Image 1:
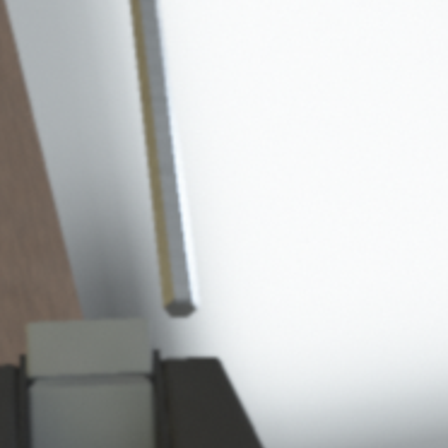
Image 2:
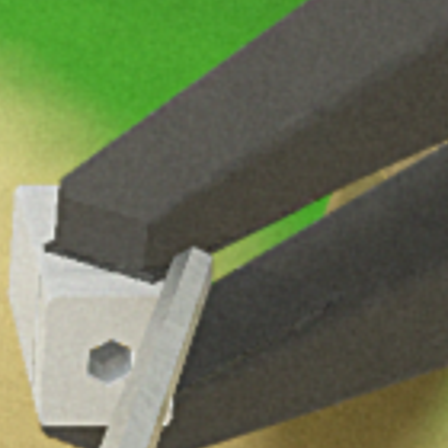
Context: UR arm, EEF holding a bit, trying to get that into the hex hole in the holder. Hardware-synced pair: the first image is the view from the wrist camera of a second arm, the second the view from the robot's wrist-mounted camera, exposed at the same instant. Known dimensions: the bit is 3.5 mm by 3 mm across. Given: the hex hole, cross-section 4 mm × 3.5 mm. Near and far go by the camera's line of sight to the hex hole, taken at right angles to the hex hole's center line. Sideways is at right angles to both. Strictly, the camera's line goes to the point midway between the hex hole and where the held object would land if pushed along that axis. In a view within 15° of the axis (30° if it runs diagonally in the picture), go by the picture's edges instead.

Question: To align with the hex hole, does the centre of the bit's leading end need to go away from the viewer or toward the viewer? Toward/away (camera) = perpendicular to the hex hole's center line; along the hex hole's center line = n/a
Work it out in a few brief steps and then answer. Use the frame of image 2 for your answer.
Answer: Image 2: tip at [193, 266], hex hole at [110, 362]
Image 1: tip at [181, 309], hex hole at [89, 336]
Let g be the gap along the axis, d the offset away from image 2's camera, and s the offset to the right in image 2
s ≈ 9.2 mm
In image 2 it looks -5.1 mm out along the axis: 0.44 g + 0.9 d - 0.06 s = -5.1
In image 1 it looks 2.2 mm out along the axis: 0.96 g + 0.12 d + 0.25 s = 2.2
Solving: g = 0.6 mm, d = -5.3 mm
Answer: Away
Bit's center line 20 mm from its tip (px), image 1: [162, 147]
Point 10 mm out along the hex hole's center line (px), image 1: [85, 239]
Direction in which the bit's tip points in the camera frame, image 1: [0.08, 0.82, -0.56]
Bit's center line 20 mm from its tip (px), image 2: [155, 372]
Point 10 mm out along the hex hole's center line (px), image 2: [128, 415]
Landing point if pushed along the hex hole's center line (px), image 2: [192, 263]
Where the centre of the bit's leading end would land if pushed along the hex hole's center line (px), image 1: [182, 315]
